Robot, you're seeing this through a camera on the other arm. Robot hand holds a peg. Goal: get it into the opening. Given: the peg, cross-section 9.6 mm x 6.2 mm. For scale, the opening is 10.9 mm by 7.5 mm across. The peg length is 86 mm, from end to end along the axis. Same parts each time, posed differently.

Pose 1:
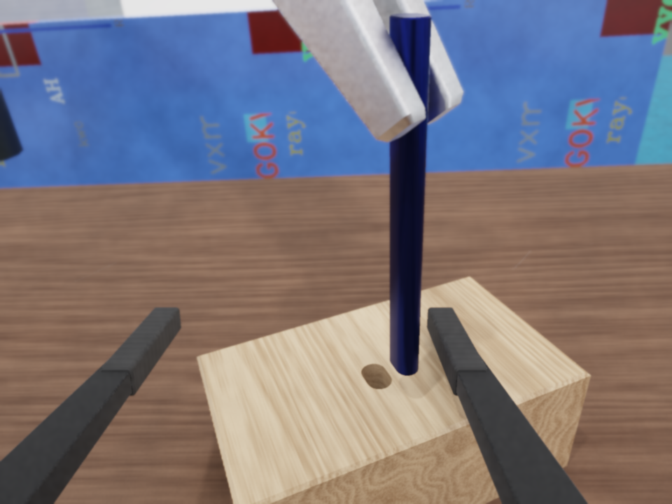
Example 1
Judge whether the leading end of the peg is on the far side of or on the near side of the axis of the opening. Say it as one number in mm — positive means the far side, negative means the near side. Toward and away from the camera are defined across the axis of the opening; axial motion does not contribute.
-7.3
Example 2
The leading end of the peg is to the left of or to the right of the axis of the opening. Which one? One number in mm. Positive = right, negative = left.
7.7
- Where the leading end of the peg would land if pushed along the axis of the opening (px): (403, 395)

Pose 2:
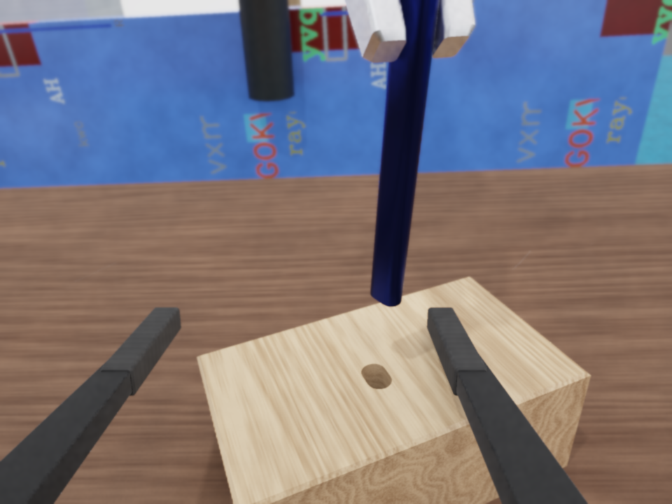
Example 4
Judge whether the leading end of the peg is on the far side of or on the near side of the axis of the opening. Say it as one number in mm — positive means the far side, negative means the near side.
4.2
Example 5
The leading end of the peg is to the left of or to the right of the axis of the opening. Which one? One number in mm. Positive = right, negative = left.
2.9
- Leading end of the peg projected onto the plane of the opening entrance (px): (385, 366)

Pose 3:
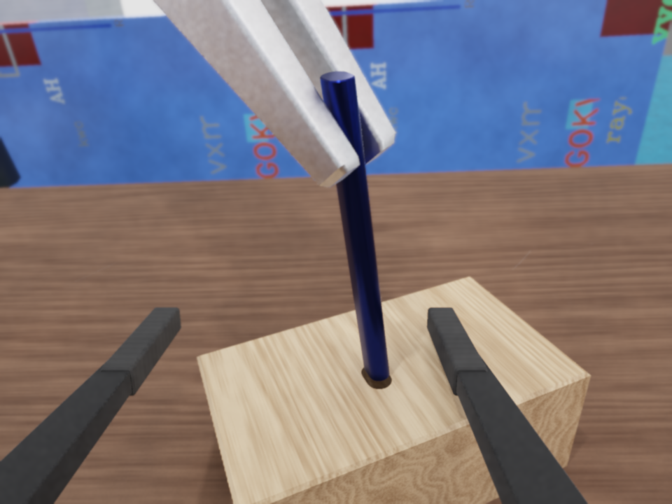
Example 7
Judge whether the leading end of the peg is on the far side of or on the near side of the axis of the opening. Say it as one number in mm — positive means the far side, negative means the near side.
2.0
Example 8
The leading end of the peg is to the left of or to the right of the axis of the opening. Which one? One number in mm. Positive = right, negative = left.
0.1
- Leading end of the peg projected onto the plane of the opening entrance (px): (376, 371)

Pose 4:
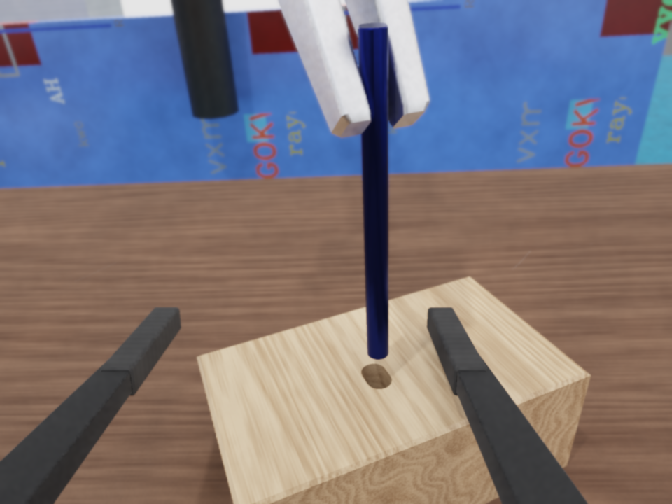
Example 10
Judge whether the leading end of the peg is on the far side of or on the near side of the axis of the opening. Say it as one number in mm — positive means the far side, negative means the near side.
1.4
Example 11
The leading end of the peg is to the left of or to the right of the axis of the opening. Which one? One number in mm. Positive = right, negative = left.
0.5
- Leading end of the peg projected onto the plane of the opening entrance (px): (378, 372)

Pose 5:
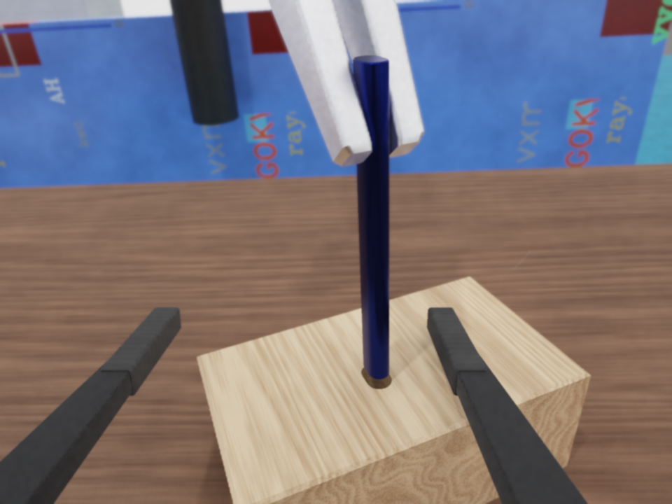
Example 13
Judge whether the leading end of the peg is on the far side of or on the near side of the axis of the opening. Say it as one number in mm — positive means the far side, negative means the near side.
0.0
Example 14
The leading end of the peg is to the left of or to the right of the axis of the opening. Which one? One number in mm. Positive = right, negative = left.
0.0
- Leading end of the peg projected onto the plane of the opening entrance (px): (376, 376)

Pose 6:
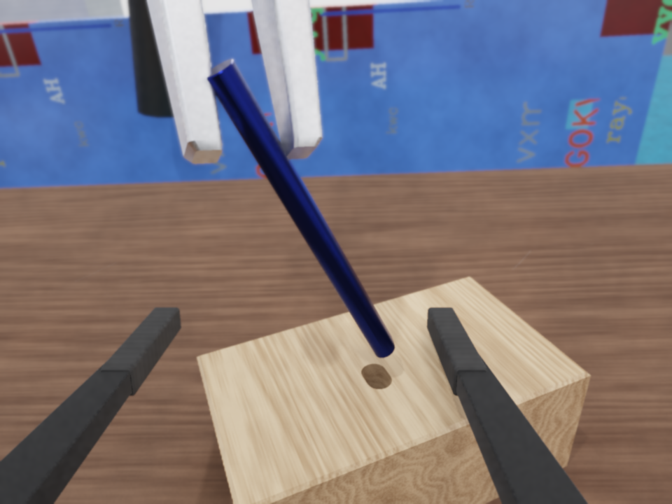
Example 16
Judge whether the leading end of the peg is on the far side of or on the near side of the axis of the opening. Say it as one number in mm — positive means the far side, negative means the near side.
1.2
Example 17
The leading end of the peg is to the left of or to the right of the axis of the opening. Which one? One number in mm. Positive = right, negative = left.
2.3
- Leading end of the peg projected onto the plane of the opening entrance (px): (384, 373)

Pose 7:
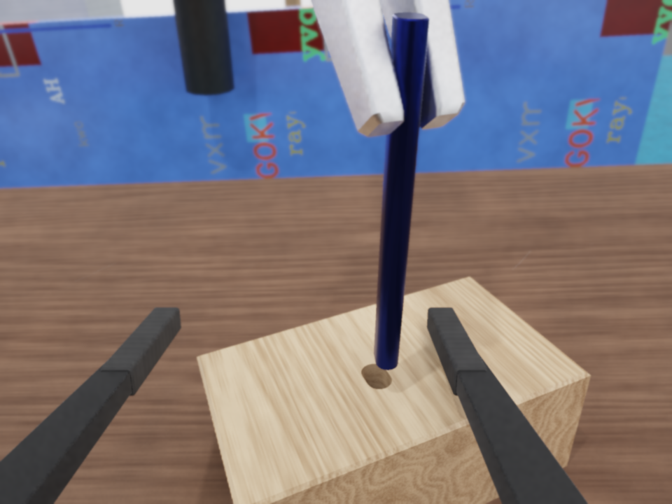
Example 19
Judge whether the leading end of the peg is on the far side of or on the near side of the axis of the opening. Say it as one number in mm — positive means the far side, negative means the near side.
-5.2
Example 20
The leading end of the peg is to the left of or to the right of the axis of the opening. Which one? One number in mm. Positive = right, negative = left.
2.7
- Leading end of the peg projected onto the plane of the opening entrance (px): (385, 389)
